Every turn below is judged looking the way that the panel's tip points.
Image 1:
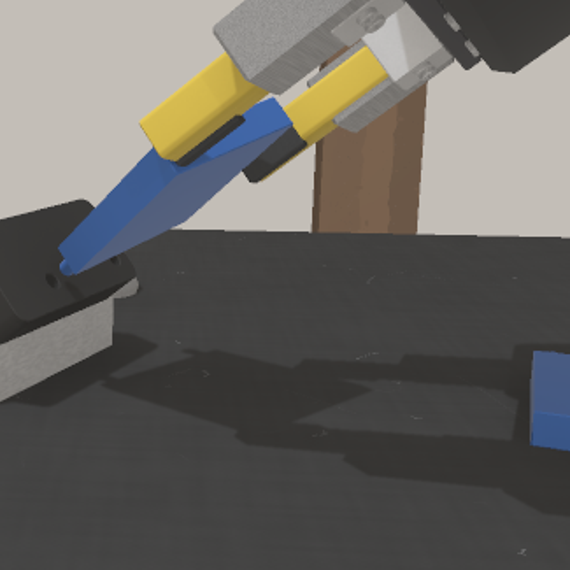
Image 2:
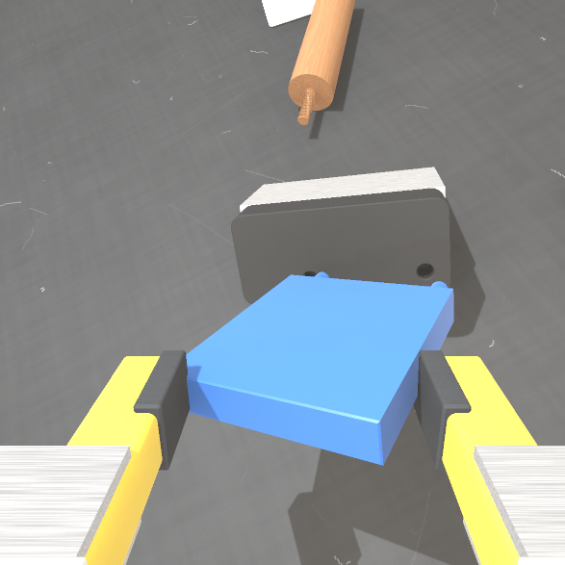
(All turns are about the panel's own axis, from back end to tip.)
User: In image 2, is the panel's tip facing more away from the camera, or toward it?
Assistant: Away

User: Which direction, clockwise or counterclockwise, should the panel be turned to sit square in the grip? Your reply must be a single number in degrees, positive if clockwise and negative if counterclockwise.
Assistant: 7.7

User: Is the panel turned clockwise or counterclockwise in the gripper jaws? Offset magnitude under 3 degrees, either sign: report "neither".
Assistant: Counterclockwise
